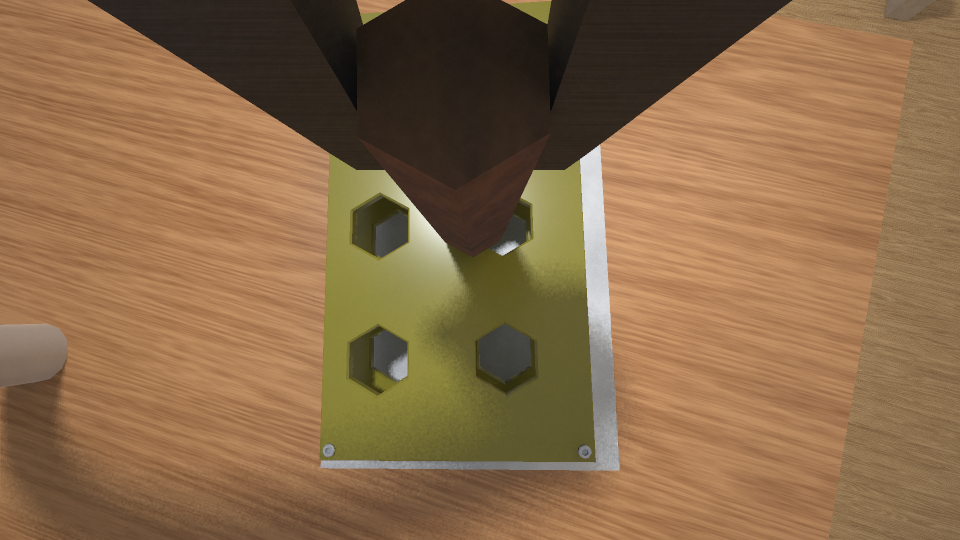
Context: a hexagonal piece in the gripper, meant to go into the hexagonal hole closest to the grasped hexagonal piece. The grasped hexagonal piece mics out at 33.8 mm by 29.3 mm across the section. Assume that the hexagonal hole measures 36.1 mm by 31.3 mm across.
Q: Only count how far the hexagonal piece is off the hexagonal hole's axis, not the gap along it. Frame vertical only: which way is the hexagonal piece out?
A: Toward the bottom

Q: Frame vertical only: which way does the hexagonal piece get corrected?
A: Toward the top

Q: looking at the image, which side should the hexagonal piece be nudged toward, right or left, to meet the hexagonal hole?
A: right

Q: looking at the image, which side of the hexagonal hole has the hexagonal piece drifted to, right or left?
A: left

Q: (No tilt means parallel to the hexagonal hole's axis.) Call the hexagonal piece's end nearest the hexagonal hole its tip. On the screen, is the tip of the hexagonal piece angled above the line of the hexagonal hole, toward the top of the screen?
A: Yes

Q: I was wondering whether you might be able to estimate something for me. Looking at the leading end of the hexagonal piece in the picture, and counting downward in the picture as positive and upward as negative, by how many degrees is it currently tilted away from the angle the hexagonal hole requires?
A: -4.0°

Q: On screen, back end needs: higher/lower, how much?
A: Higher, 4.0°

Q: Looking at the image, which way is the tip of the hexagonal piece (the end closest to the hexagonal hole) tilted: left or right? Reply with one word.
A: left
